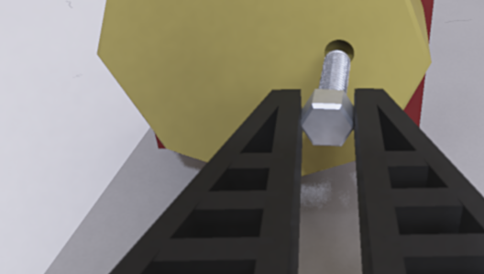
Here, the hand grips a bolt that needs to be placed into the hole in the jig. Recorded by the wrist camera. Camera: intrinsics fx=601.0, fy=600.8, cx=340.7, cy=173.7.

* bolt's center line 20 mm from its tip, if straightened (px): (332, 125)
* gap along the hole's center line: 4.7 mm
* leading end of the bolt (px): (337, 62)
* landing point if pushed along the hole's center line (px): (338, 49)
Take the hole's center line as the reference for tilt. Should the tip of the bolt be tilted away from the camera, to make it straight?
No
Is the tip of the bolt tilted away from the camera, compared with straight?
Yes
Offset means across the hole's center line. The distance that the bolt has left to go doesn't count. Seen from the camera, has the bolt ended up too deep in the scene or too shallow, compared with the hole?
Too shallow
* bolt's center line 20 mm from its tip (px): (327, 121)
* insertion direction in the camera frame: [0.03, -0.65, 0.76]
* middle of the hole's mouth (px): (339, 53)
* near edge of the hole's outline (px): (340, 39)
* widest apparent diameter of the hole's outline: 30 px
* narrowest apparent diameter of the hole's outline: 27 px
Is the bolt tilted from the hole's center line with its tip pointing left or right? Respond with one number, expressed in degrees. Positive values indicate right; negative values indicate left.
2
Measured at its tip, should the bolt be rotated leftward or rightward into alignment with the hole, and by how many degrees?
Leftward, 2°
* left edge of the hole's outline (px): (324, 51)
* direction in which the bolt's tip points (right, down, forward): [0.07, -0.61, 0.79]
